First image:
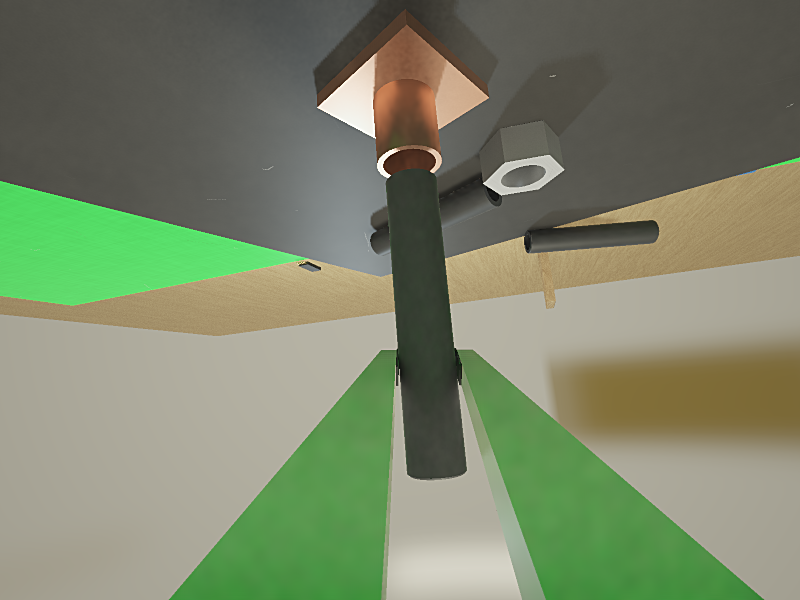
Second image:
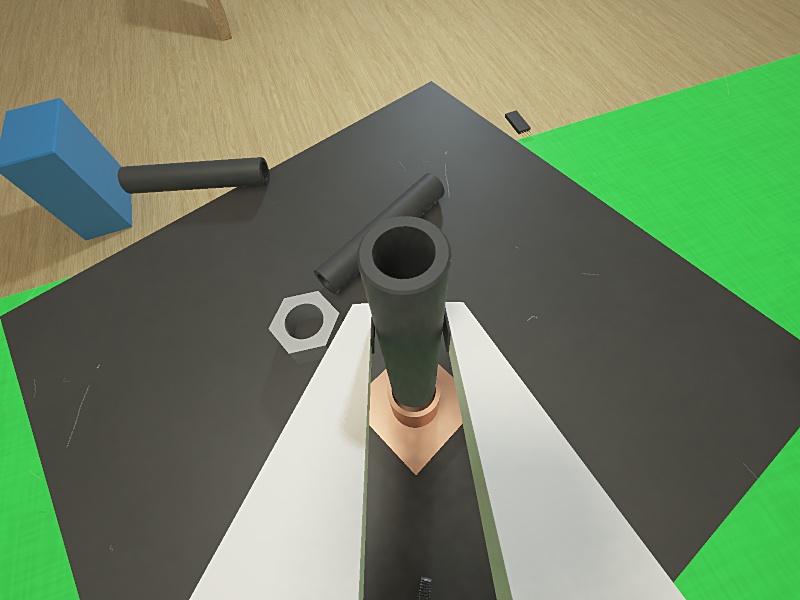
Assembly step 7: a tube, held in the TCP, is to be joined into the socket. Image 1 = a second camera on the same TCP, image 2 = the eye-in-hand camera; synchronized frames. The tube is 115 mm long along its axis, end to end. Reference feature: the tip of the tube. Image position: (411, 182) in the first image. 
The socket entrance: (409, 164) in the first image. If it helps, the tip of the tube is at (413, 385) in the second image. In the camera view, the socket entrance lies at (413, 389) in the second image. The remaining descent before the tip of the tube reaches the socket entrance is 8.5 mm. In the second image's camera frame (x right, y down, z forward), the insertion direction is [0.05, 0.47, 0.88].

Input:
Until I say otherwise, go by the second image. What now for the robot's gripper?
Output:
It's lined up and straight, so slide it straight in.
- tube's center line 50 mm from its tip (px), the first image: (421, 296)
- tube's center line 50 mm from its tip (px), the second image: (410, 350)
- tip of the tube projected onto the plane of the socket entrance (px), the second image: (413, 389)
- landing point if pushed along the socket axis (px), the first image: (409, 164)
